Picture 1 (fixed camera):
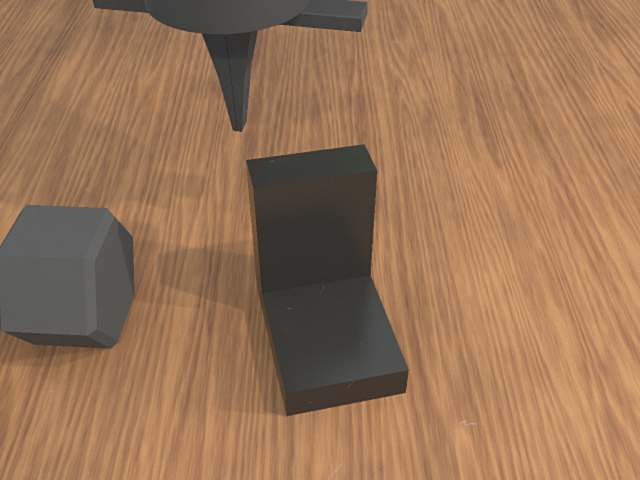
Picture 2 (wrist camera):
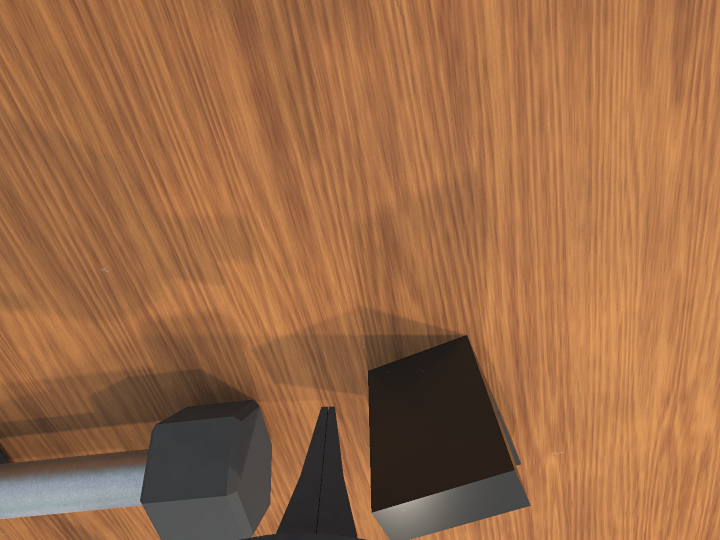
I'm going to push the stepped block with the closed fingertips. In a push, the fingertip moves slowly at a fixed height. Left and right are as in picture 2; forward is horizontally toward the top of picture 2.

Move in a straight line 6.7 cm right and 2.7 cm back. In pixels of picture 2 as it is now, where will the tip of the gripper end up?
(525, 471)

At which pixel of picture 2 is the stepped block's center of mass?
(442, 428)

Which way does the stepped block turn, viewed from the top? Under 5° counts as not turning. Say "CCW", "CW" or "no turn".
CW

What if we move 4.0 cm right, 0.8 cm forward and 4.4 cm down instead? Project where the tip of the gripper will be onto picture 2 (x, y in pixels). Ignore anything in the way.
(437, 317)

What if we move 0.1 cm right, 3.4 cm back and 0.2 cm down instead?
(334, 483)

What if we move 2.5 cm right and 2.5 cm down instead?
(400, 363)

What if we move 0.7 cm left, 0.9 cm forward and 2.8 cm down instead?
(311, 337)

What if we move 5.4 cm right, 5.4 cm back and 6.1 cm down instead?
(450, 404)

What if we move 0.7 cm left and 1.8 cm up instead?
(298, 461)

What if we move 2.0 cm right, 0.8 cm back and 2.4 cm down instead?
(385, 382)
